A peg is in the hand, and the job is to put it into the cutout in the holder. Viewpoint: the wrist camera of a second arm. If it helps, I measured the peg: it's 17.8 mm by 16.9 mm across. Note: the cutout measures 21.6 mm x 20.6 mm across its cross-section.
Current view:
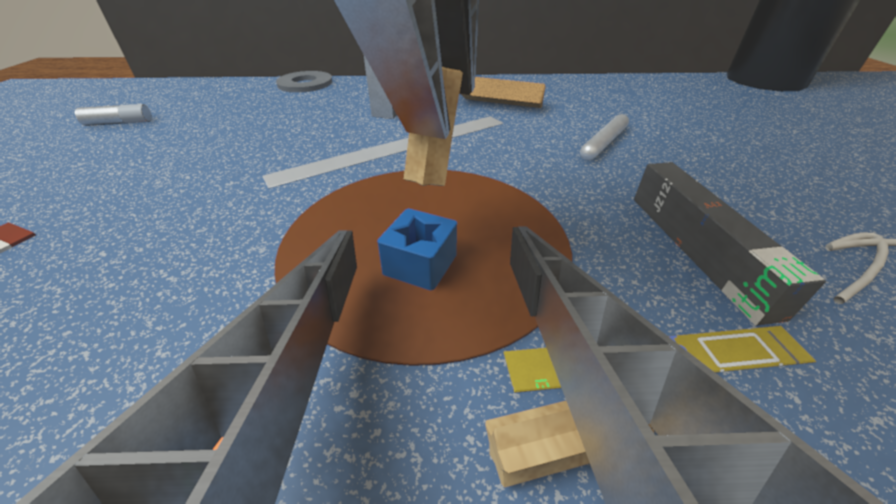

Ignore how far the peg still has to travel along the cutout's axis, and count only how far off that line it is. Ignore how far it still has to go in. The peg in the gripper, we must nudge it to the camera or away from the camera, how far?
To the camera, 10.9 mm.
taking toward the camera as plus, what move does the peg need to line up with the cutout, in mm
+10.9 mm
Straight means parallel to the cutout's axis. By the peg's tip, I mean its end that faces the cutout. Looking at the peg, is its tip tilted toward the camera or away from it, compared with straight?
toward
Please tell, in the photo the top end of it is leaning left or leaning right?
right
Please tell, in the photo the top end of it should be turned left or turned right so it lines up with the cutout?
left
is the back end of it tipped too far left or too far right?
right
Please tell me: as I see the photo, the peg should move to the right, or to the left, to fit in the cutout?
To the left
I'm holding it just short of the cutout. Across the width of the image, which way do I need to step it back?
To the left.
